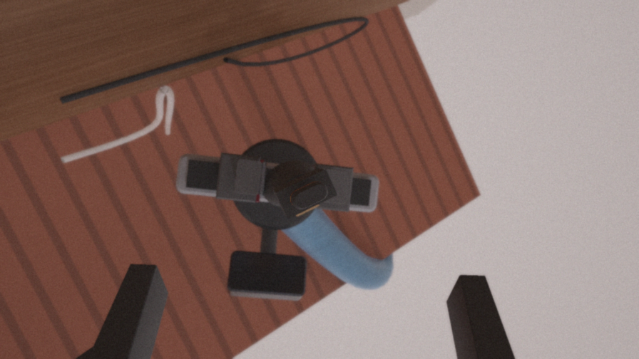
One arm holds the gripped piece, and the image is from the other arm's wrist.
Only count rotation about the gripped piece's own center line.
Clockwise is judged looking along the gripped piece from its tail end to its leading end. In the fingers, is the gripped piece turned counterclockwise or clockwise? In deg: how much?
32 deg clockwise
